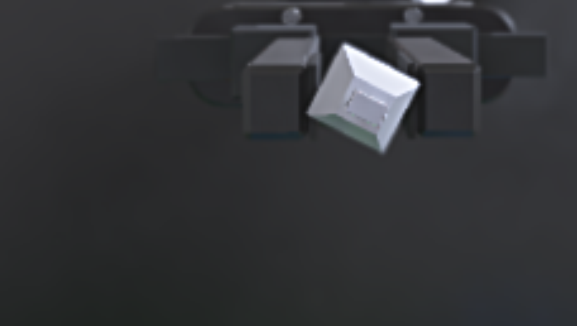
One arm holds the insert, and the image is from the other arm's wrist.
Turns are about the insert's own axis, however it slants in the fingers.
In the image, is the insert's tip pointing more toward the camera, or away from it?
Toward
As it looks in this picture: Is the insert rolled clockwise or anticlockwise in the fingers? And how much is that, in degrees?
Clockwise, 28°
